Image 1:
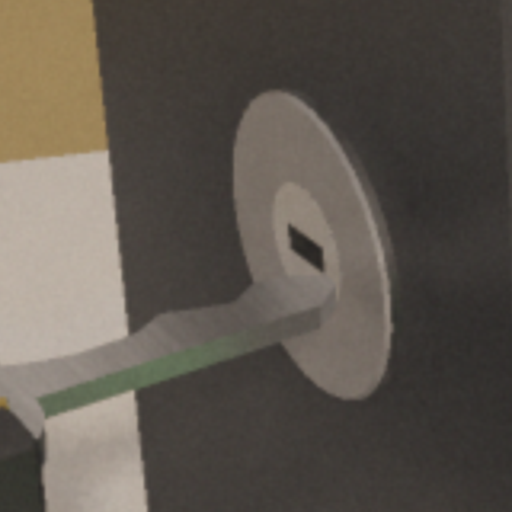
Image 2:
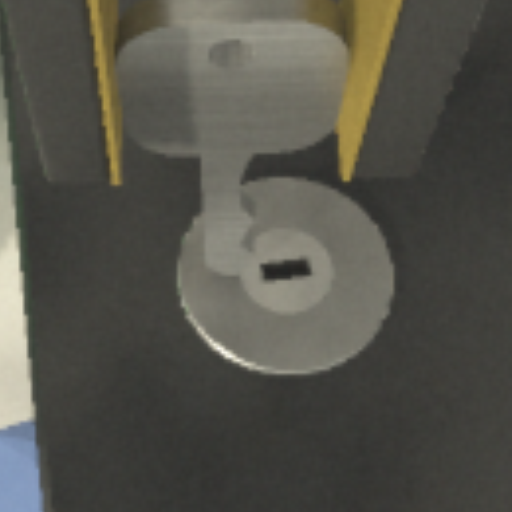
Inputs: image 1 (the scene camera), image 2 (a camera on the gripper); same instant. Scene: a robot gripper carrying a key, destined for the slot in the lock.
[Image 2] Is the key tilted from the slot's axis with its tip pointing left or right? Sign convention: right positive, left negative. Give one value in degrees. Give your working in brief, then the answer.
Tip at x=230, y=266
50 mm back along its center line: x=230, y=14
If it were straight, that would be at x=259, y=9
The difference has a component of 26.8 px left
At about 12.14 px/mm, that's 26.8 / 12.14 = 2.2 mm
Its rear end leans asin(2.2 / 50) = 3° that way, so its tip points right
So: 3
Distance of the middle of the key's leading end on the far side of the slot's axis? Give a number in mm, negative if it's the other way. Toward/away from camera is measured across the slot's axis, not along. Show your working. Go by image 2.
Image 2: tip at x=230, y=266, slot at x=285, y=270
Image 1: tip at x=330, y=290, slot at x=306, y=248
Let g be the gap along the axis, d the offset away from image 2's camera, and s the offset to the right in image 2
s ≈ -7.2 mm
In image 2 it looks -1.3 mm out along the axis: 0.43 g + 0.9 d + 0.06 s = -1.3
In image 1 it looks -0.9 mm out along the axis: 0.91 g + 0.3 d + 0.27 s = -0.9
Solving: g = 1.7 mm, d = -1.8 mm
So: -1.8
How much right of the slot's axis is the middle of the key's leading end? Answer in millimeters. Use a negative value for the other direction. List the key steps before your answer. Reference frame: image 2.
Tip at x=230, y=266, slot at x=285, y=270
Gap along the axis ≈ 1.7 mm
Pushed straight in, it lands at x=229, y=272
Its miss has a component of 54.7 px left
Scale that way ≈ 7.57 px/mm
Offset = 54.7 / 7.57 = 7.2 mm
So: -7.2
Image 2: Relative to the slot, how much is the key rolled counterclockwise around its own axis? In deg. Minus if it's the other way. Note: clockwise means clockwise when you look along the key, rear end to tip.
-7
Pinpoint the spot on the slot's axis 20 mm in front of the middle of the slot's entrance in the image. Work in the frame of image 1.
x=103, y=307
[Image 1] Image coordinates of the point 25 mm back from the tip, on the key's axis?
x=76, y=372
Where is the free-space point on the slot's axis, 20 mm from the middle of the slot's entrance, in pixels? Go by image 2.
x=303, y=195
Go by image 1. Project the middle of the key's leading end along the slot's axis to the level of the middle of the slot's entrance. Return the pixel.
x=347, y=285
